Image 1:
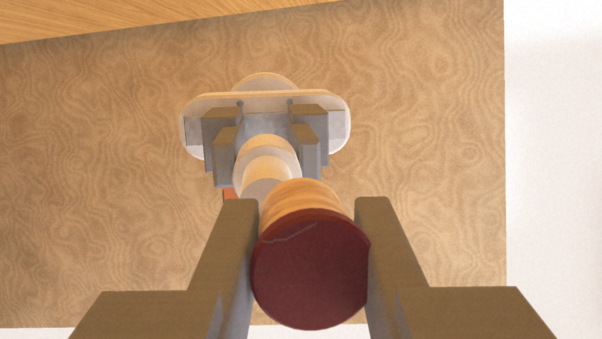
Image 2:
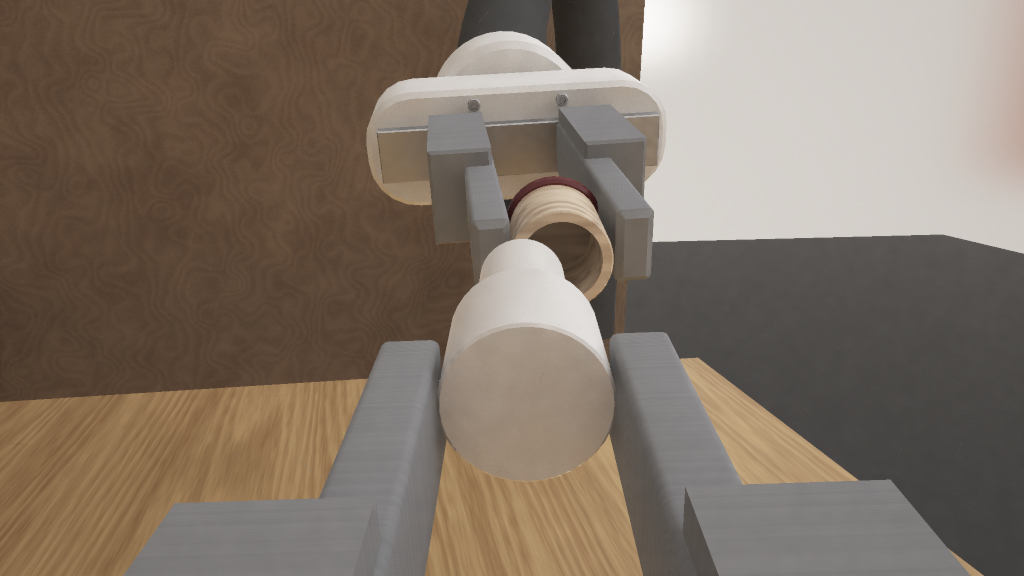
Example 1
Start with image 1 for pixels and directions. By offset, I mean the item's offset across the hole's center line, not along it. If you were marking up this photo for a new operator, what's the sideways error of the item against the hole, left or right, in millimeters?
Left, 9.9 mm
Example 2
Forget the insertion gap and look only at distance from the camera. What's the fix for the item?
Move it away from the camera.
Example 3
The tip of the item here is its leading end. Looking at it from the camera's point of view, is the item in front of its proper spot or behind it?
front
